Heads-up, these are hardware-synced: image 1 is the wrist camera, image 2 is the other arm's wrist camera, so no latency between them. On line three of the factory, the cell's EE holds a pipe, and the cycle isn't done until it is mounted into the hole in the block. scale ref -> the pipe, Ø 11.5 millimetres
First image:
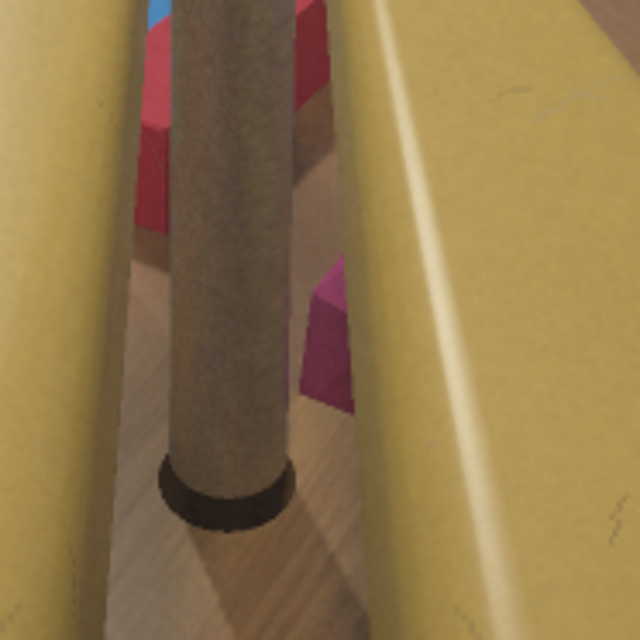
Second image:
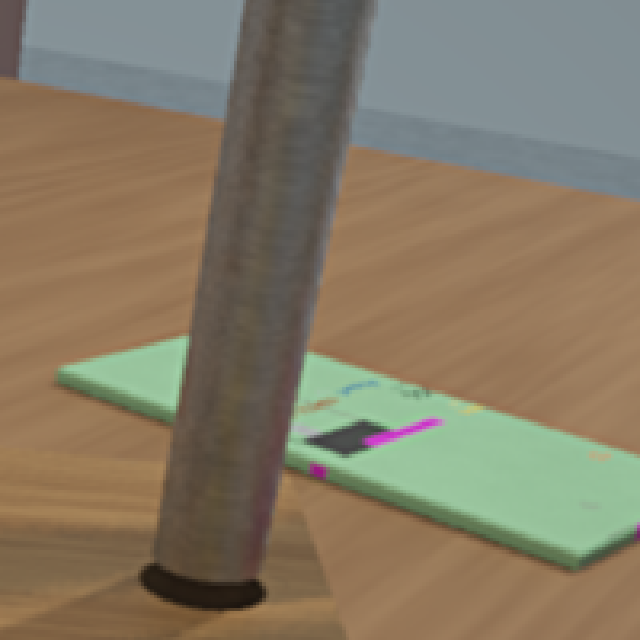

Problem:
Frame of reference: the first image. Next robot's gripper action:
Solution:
It's lined up and straight, so slide it straight in.
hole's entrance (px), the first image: (227, 477)
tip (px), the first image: (228, 452)
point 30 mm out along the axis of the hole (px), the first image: (230, 203)
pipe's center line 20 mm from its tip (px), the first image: (230, 269)
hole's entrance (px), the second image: (202, 584)
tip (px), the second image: (207, 559)
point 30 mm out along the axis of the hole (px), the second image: (254, 296)
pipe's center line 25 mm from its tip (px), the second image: (251, 319)
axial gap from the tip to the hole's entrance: 2.8 mm
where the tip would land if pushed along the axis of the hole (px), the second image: (202, 584)
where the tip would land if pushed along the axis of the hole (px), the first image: (228, 477)
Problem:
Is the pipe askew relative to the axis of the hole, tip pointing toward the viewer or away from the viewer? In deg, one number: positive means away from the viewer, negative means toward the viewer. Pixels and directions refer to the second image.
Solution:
0
